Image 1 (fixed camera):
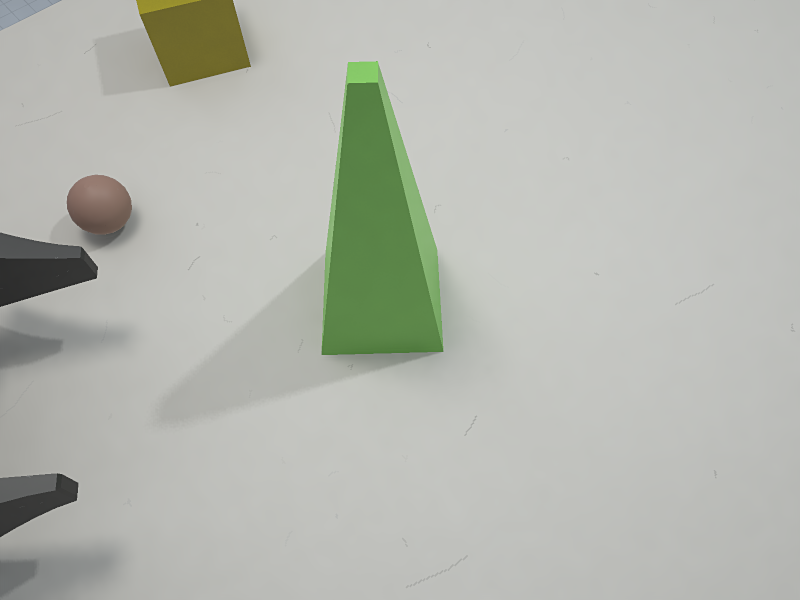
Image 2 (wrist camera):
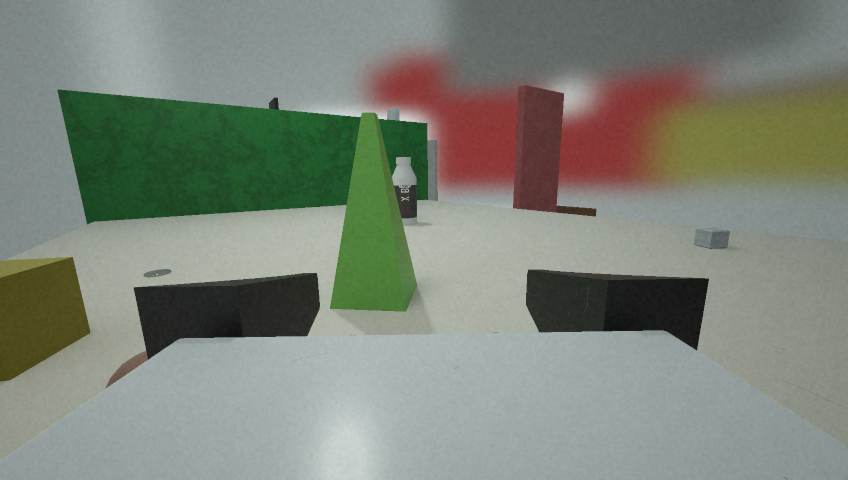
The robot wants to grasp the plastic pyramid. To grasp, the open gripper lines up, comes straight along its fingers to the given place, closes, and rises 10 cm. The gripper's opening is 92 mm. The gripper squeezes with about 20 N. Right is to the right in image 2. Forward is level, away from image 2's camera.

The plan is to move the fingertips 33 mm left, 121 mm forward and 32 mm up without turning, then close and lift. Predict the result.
It's held firmly, and lifts cleanly.
